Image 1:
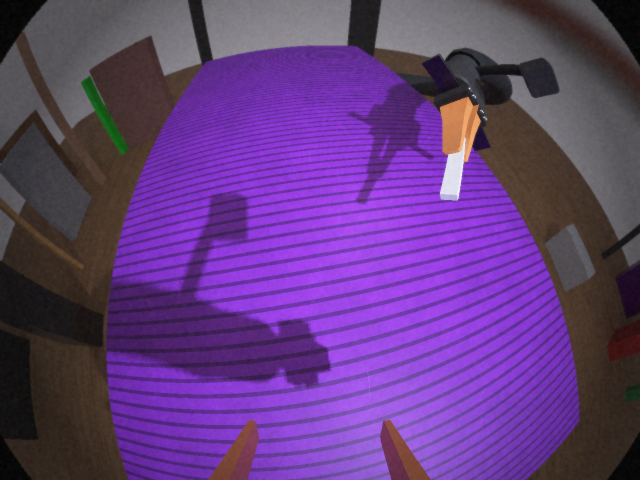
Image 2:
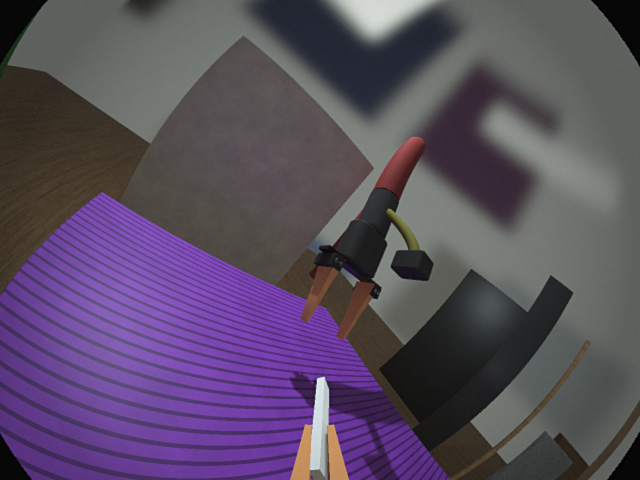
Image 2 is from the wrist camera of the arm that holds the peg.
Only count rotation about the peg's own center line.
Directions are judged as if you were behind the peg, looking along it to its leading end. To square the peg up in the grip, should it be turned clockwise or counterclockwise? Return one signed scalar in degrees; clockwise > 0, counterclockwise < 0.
16.5
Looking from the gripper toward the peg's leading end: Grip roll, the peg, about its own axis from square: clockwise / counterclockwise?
Counterclockwise
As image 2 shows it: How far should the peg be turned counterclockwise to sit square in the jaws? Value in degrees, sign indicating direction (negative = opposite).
-16.5
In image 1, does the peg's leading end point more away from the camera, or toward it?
Toward
